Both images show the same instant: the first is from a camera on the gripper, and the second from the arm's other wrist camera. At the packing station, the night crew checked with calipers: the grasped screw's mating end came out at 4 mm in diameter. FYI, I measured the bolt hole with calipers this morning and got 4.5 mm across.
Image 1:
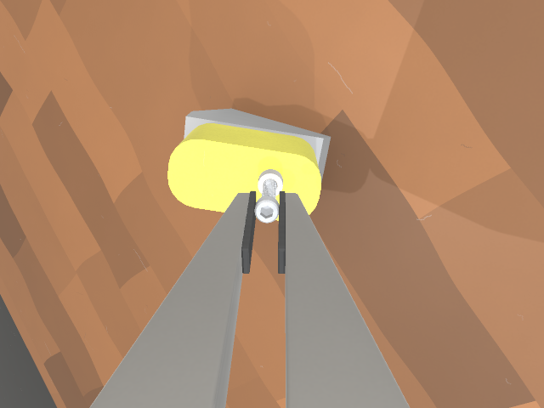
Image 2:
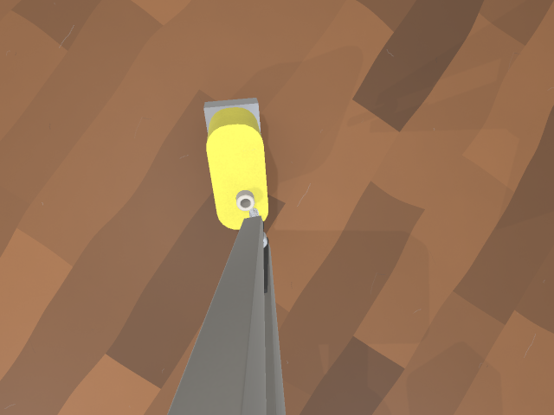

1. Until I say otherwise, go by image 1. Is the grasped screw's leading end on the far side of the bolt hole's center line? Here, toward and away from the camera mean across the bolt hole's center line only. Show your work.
Image 1: tip at x=270, y=185, bolt hole at x=270, y=185
Image 2: tip at x=253, y=211, bolt hole at x=245, y=203
Let g be the gap along the axis, d the offset away from image 1's camera, and s the offset to the right in image 1
s ≈ 0.0 mm
In image 1 it looks -0.2 mm out along the axis: 0.32 g + 0.95 d = -0.2
In image 2 it looks 3.8 mm out along the axis: 0.49 g + 0.06 d + 0.87 s = 3.8
Solving: g = 8.1 mm, d = -2.9 mm
=> No
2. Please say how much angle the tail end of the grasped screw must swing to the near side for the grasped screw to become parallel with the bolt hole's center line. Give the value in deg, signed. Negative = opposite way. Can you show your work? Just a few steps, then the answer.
Tip at x=270, y=185
20 mm back along its center line: x=267, y=208
If it were straight, that would be at x=267, y=209
The difference has a component of 1.2 px to the near side
At about 3.63 px/mm, that's 1.2 / 3.63 = 0.3 mm
Its tail end leans asin(0.3 / 20) = 1° that way, so its tip points to the far side
=> -1
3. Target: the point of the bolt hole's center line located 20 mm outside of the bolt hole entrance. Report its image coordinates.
x=268, y=209
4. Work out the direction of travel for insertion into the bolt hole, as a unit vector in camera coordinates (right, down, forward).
[0.03, -0.36, 0.93]
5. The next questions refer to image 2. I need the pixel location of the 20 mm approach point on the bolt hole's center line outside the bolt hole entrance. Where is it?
x=248, y=228
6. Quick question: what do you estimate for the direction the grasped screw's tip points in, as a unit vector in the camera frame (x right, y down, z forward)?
[-0.14, -0.49, 0.86]
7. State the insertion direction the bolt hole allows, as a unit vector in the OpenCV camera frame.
[-0.12, -0.50, 0.86]
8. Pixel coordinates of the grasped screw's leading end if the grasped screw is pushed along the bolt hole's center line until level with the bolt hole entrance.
x=252, y=202
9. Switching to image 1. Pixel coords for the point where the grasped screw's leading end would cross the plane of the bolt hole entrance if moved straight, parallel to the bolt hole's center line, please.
x=270, y=177
